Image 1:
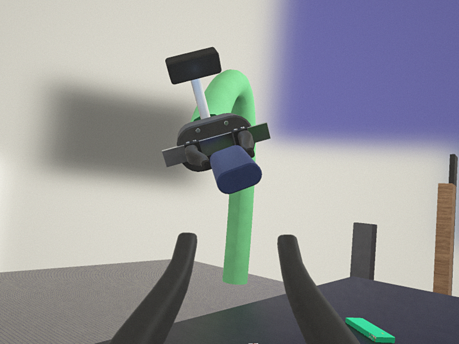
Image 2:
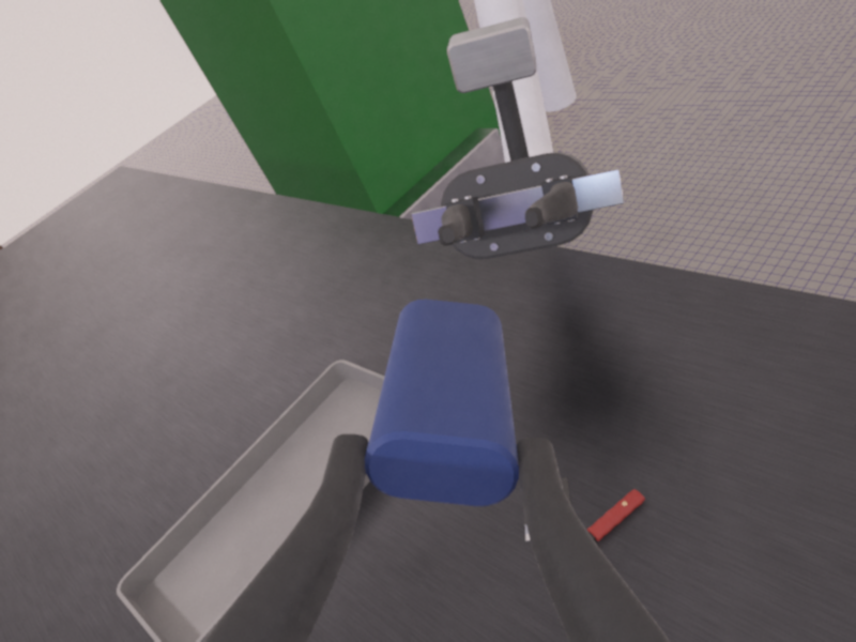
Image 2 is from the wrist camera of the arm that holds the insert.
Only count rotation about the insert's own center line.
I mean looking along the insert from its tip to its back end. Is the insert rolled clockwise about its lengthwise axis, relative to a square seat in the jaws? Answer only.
no

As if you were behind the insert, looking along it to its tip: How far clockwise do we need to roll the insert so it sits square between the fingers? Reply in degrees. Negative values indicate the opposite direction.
-5.0

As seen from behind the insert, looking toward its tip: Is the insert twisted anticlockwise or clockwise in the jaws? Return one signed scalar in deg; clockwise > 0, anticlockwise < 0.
5.0
